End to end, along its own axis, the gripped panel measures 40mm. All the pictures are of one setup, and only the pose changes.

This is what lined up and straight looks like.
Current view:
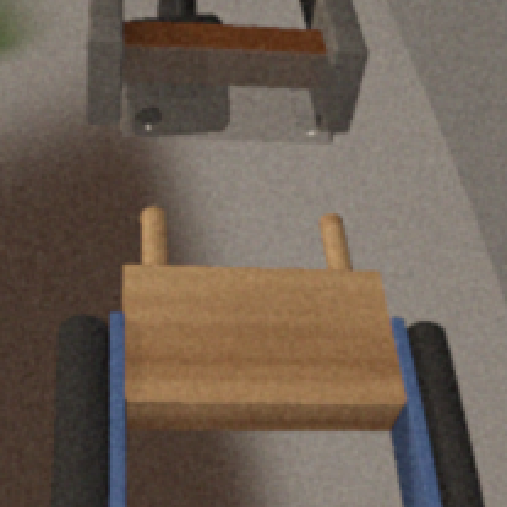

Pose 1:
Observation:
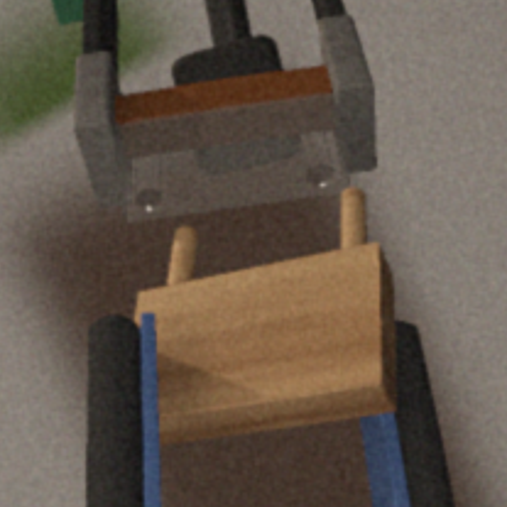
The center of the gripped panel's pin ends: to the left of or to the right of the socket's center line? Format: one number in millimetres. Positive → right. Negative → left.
5.0
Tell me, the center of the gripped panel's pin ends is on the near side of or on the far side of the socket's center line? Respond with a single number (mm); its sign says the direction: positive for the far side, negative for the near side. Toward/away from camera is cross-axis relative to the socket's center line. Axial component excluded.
-0.3
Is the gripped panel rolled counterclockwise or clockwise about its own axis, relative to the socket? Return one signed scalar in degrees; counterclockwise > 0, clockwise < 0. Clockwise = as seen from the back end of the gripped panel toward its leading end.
16
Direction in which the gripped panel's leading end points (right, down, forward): [0.15, -0.82, 0.55]

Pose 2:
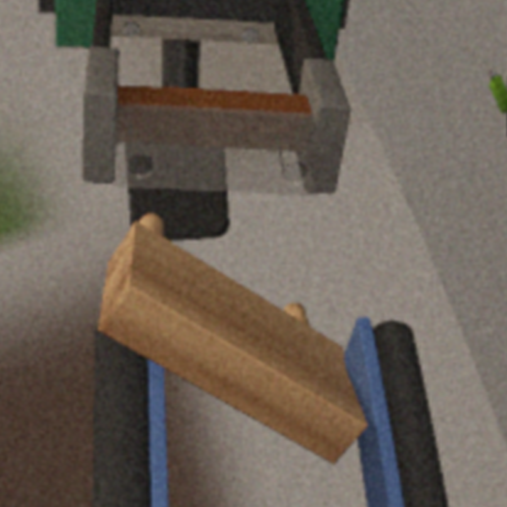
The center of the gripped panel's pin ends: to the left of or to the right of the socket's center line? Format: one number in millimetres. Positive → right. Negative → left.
-1.0
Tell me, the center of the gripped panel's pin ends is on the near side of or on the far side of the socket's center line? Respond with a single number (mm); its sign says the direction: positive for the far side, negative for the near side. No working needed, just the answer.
3.5
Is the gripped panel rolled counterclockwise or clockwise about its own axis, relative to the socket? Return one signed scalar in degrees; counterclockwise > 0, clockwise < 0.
-29
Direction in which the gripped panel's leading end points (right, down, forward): [0.06, -0.46, 0.89]

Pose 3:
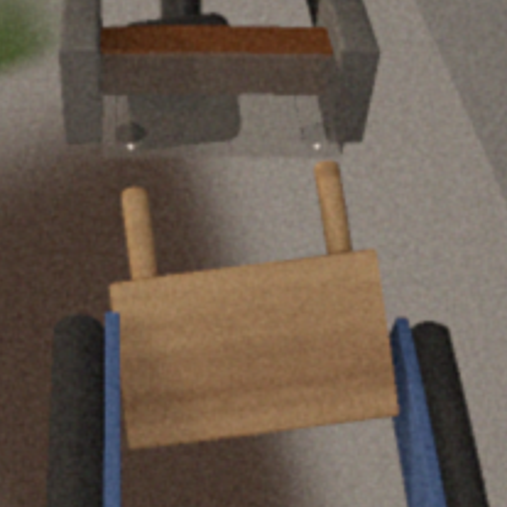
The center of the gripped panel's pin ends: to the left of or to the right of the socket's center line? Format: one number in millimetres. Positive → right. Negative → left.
0.0
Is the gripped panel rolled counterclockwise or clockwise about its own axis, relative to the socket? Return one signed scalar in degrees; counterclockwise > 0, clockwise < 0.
10
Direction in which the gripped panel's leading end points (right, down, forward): [-0.12, -0.99, 0.08]

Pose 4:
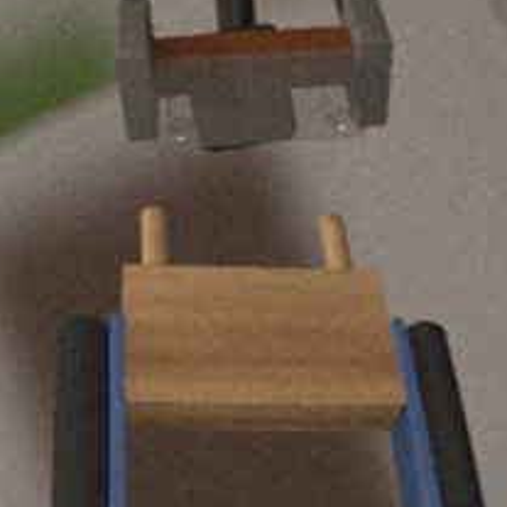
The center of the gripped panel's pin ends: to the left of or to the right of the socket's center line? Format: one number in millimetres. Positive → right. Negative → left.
-5.1
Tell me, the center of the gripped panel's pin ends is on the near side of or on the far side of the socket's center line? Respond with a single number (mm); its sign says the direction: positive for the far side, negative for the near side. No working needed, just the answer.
-1.9
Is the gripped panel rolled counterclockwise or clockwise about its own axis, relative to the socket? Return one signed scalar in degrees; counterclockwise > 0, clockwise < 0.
-9
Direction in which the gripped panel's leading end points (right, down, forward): [0.00, -0.80, 0.60]

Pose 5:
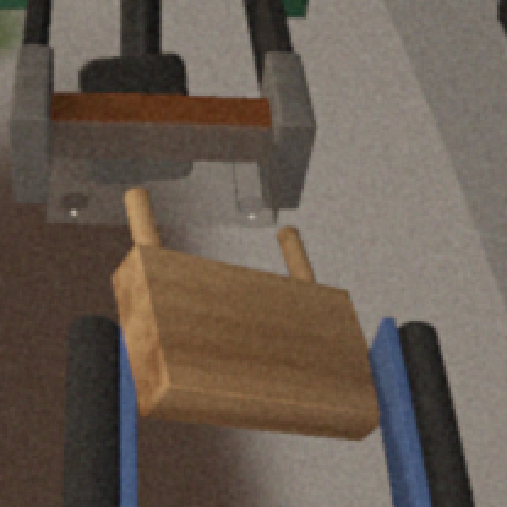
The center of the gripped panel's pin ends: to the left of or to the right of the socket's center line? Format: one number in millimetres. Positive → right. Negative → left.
8.5
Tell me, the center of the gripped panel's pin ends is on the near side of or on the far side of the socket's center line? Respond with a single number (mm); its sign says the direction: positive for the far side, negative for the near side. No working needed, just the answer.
-1.4
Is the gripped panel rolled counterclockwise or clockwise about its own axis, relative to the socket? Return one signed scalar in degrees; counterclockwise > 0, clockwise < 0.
-25
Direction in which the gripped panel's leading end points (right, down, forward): [-0.16, -0.81, 0.56]

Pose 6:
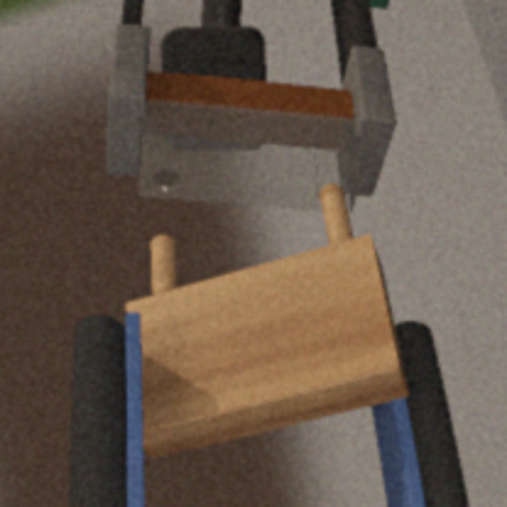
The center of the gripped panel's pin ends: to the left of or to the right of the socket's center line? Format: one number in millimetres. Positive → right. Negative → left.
-0.7
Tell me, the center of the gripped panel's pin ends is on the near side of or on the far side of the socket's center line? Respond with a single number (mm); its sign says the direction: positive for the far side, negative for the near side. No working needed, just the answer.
-6.9
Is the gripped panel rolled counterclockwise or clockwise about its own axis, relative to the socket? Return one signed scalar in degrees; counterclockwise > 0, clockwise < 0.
26
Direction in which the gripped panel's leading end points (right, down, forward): [0.00, -0.80, 0.60]

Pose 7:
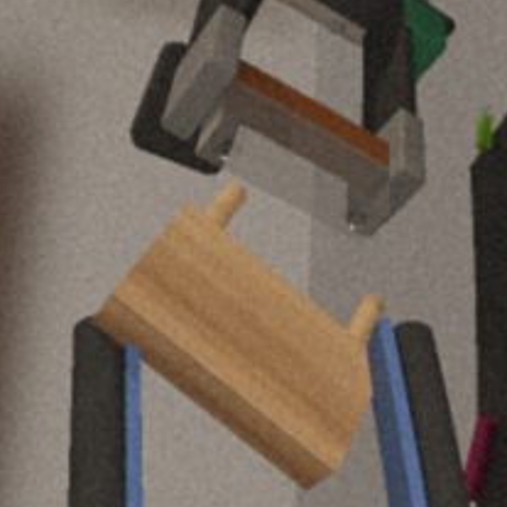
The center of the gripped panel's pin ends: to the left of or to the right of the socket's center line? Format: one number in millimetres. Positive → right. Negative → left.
3.4
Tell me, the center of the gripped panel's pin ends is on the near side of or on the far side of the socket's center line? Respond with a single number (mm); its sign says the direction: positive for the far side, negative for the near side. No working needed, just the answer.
-11.8
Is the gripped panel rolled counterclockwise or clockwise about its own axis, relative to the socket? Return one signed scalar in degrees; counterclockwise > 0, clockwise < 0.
1
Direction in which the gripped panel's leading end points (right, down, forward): [0.47, -0.60, 0.65]
